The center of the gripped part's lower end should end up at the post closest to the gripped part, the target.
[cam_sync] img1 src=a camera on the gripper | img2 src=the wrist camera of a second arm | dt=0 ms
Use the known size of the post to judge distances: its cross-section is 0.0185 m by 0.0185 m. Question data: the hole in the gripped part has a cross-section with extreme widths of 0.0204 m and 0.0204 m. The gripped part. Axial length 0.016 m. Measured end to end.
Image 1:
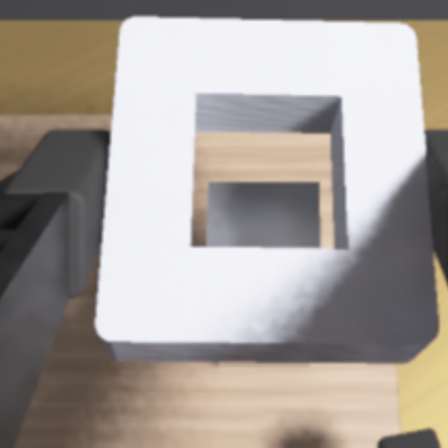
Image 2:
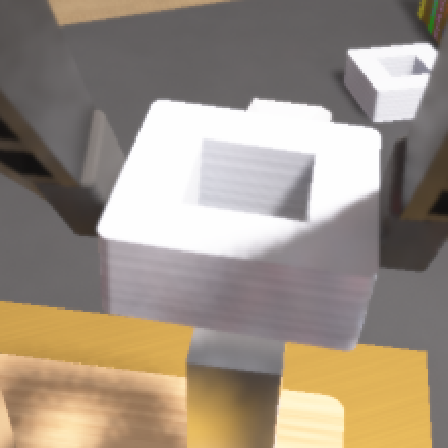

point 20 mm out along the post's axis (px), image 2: (243, 257)

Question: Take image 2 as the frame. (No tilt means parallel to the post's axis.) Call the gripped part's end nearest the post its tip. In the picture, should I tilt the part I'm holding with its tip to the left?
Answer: No

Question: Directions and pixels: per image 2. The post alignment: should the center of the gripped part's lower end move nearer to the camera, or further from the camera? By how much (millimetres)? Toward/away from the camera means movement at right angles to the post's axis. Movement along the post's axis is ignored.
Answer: 0 mm
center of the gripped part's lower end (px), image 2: (242, 251)
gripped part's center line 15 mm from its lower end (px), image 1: (268, 170)
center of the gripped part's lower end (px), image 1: (262, 202)
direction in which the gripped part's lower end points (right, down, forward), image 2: [-0.06, 0.72, 0.69]
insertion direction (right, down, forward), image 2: [0.00, 0.73, 0.68]
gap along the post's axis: 21 mm
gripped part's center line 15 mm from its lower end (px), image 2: (251, 182)
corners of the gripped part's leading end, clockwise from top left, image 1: (127, 61), (396, 67), (418, 364), (103, 361)

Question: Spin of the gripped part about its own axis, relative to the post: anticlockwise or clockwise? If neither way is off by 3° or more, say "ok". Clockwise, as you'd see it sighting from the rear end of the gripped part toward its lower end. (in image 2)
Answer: ok
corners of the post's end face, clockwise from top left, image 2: (201, 298), (290, 308), (281, 374), (185, 362)
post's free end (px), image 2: (239, 334)
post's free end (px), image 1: (263, 240)
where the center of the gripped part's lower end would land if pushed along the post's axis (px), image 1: (262, 239)
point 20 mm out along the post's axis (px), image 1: (263, 204)
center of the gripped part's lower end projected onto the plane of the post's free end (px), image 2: (239, 334)

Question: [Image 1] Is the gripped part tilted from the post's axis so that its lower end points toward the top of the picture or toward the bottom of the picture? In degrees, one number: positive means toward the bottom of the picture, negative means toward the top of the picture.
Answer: 0
